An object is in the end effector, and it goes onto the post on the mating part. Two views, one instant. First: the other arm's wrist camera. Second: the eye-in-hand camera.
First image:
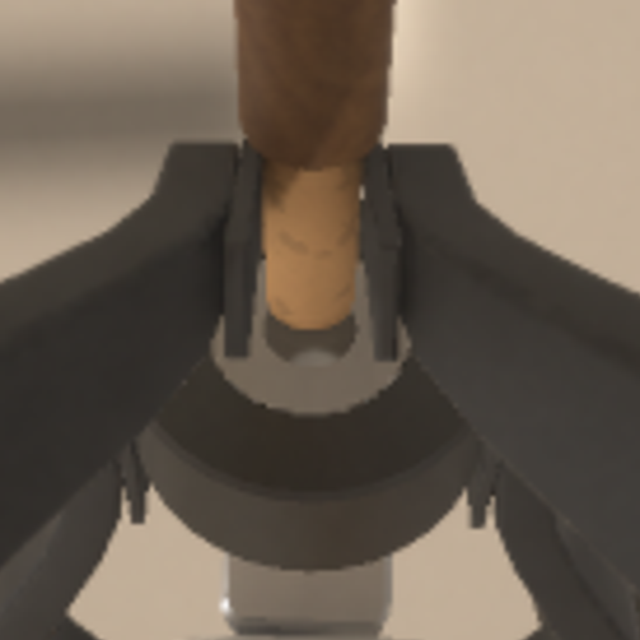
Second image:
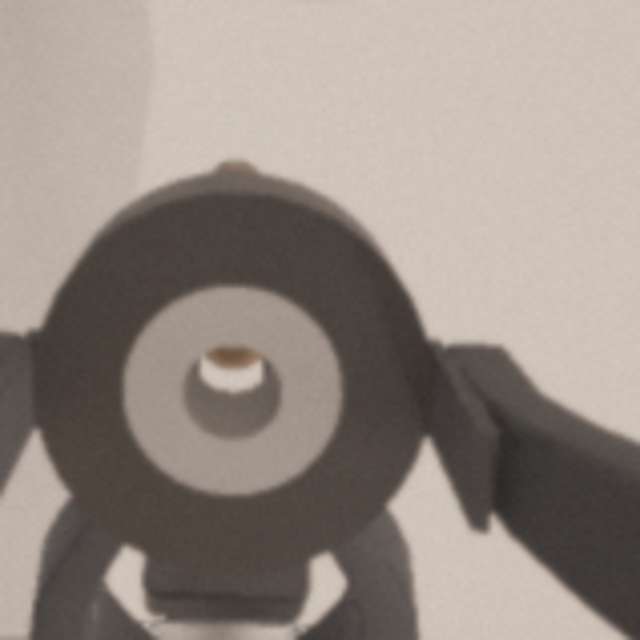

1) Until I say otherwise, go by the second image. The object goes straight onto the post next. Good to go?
Yes. It's lined up and straight, so guide it straight on.
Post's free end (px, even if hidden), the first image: [310, 304]
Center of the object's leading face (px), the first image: [309, 327]
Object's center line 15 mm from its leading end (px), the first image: [309, 398]
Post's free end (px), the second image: [233, 338]
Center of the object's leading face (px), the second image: [233, 348]
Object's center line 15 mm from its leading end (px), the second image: [232, 388]
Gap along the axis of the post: 4.6 mm
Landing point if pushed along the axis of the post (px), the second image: [233, 337]
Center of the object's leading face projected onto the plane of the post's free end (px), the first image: [310, 303]
